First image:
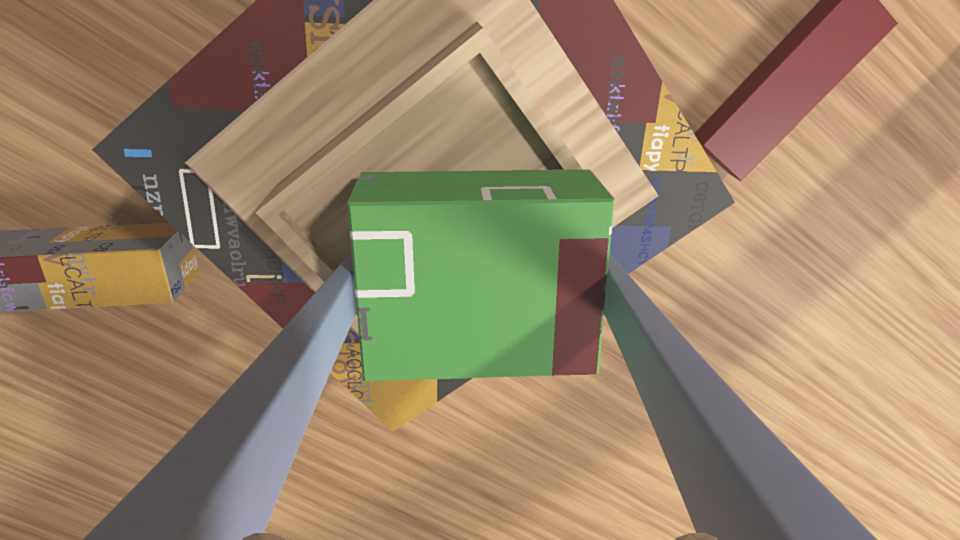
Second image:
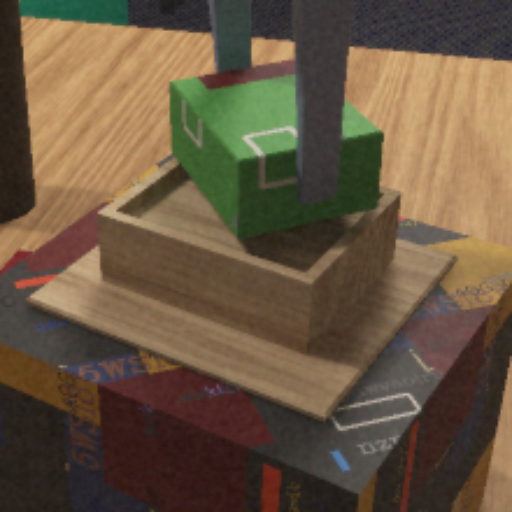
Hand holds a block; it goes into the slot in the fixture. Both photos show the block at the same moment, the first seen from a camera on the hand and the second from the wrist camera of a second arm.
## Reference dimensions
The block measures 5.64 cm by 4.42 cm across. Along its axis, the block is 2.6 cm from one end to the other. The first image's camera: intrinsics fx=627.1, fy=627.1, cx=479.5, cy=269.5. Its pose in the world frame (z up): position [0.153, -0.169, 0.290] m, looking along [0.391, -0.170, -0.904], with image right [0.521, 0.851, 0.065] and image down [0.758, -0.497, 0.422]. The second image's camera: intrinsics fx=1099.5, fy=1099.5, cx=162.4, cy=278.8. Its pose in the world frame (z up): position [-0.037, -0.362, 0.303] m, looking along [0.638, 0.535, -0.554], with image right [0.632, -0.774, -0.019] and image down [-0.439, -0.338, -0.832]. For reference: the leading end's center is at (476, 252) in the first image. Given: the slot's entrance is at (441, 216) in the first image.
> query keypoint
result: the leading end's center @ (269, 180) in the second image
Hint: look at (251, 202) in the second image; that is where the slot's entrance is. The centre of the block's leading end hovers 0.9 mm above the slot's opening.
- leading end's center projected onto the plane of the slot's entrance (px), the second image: (269, 183)
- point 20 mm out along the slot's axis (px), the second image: (252, 142)
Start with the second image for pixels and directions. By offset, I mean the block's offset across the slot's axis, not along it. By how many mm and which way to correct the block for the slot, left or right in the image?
5.4 mm left
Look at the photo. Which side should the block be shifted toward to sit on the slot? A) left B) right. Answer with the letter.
A
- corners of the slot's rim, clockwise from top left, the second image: (115, 210), (206, 144), (384, 193), (305, 273)
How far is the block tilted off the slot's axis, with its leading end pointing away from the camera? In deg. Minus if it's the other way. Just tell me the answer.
+1
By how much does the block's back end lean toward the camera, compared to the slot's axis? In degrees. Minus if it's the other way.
+1
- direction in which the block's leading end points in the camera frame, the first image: [-0.05, -0.40, 0.91]
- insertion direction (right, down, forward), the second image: [0.02, 0.83, 0.55]
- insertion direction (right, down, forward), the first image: [-0.07, -0.42, 0.90]
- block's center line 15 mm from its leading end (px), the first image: (479, 276)
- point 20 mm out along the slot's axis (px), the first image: (442, 246)
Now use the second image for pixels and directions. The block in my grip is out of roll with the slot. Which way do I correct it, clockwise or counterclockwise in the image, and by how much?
Counterclockwise, by 37°.
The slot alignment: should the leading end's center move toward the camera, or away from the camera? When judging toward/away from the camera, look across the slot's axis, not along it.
toward
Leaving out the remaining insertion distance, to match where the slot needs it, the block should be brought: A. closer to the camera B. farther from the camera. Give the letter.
A
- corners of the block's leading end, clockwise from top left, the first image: (364, 173), (586, 171), (575, 322), (375, 327)
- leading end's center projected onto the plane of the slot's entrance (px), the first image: (476, 251)
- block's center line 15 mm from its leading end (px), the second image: (270, 136)
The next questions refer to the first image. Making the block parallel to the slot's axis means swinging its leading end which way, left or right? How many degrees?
left, 1°
